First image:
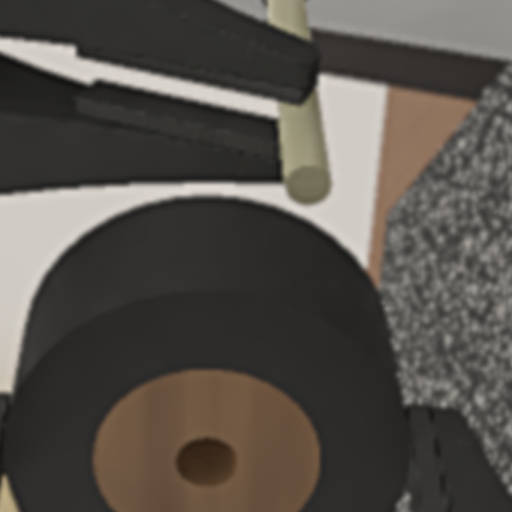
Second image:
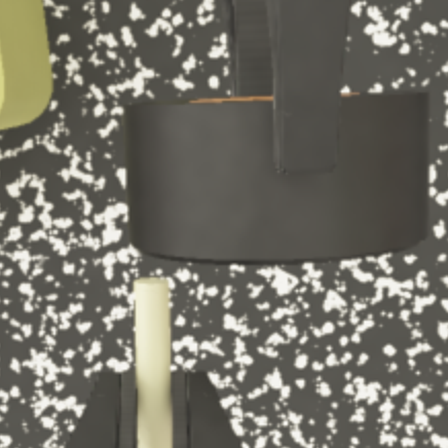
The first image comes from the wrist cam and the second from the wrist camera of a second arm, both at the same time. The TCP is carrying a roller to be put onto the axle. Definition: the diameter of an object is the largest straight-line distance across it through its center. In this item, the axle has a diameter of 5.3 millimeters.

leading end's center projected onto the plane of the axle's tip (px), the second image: [276, 292]
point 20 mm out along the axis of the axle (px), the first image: [320, 284]

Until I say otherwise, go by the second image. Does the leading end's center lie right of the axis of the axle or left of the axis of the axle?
right

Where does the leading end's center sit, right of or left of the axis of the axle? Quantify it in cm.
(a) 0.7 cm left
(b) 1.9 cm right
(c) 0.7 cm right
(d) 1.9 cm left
b
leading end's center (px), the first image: [207, 351]
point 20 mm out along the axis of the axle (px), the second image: [149, 150]
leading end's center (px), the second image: [276, 239]
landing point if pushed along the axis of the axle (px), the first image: [206, 313]
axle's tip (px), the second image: [152, 280]
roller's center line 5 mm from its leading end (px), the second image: [276, 205]
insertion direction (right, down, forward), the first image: [-0.01, -0.53, 0.85]

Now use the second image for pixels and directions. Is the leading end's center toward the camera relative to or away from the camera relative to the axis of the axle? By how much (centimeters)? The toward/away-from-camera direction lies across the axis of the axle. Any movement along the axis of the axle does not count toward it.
toward, 1.0 cm

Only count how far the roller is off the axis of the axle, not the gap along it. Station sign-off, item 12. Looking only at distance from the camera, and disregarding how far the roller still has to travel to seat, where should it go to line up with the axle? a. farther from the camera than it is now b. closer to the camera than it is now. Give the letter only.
a
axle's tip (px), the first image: [308, 185]

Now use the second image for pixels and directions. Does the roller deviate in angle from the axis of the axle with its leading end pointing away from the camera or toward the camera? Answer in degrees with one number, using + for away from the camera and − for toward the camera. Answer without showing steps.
1
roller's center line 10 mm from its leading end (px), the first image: [206, 404]
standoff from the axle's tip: 0.8 cm

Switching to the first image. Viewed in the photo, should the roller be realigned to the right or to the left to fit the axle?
Right

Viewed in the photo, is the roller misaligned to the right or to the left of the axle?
Left

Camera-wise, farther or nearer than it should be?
Farther

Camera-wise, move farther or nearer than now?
Nearer
